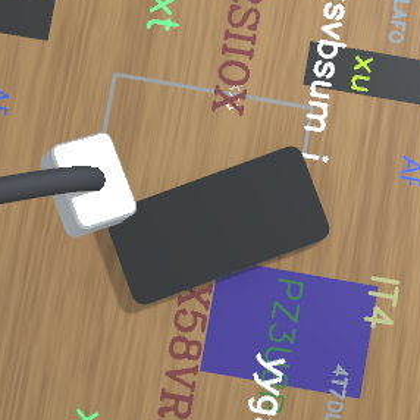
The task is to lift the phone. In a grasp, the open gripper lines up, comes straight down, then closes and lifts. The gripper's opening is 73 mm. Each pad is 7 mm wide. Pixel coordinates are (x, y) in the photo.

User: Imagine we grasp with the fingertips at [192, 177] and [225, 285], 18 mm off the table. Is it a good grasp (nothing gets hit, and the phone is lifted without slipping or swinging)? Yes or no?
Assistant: No
